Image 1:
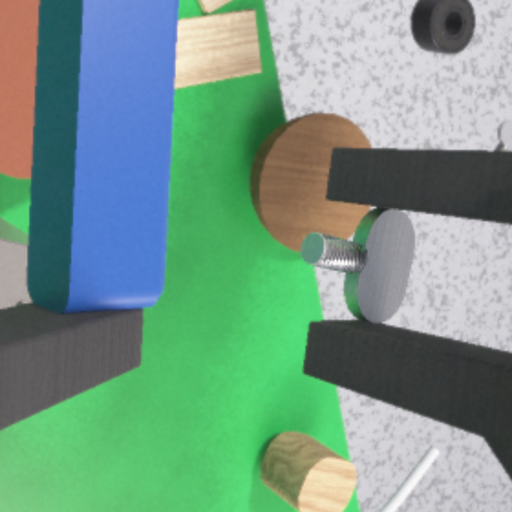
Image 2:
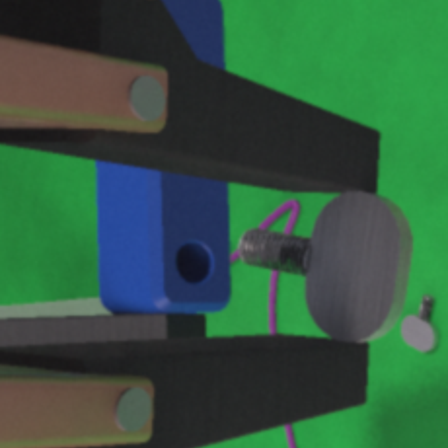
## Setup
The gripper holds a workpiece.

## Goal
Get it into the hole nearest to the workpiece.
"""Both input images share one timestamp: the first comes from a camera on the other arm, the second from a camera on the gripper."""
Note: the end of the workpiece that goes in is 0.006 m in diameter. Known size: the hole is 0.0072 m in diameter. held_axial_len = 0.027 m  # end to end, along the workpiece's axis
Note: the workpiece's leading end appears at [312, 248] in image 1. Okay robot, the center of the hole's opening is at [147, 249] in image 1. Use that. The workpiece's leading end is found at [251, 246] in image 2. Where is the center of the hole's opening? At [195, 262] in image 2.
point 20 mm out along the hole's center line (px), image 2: [273, 255]
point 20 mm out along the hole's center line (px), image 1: [251, 245]
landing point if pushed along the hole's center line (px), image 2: [145, 257]
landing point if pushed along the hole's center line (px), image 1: [176, 253]
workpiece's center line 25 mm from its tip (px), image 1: [395, 268]

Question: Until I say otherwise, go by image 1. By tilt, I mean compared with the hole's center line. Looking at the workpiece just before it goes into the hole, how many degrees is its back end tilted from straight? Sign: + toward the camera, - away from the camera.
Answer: -12°

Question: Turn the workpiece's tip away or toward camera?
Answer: away
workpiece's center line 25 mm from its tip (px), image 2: [388, 273]
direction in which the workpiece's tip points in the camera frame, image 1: [-0.58, -0.21, -0.79]

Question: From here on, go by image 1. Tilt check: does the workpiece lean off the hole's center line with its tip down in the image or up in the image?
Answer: up

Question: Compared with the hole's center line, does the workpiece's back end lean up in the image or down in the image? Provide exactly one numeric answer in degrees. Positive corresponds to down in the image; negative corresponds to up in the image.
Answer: +10

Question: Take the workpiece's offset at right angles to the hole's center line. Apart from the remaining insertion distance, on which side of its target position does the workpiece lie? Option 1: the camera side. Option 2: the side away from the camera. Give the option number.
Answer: 1

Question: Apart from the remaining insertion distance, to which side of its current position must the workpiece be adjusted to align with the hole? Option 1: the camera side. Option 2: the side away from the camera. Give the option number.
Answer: 2
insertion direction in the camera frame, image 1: [-0.74, -0.02, -0.67]
